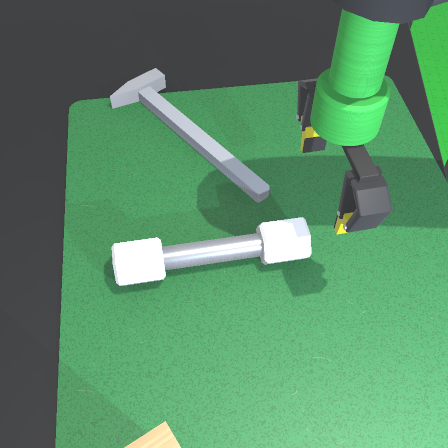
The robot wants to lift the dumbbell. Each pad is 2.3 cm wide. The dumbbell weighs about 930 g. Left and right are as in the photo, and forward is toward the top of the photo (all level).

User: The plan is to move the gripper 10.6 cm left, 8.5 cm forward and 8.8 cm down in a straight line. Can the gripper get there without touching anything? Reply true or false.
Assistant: false
